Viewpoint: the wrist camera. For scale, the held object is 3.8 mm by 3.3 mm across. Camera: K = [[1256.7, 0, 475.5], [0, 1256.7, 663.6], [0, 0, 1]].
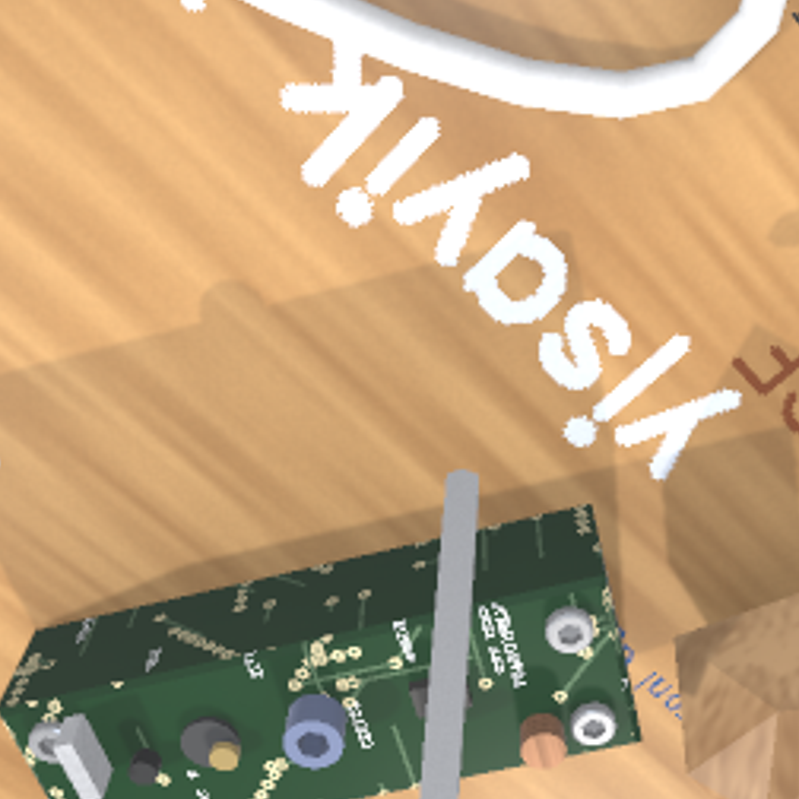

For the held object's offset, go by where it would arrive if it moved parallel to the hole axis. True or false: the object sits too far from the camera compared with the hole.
False
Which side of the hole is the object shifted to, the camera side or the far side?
The camera side, 38.9 mm.
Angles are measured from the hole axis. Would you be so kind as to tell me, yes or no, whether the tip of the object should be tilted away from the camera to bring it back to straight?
Yes
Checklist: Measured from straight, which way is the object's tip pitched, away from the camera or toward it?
The tip is pitched 25° toward the camera.
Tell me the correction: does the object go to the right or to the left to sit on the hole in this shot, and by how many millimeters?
To the left, 13.9 millimeters
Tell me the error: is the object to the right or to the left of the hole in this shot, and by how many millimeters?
To the right, 13.9 millimeters
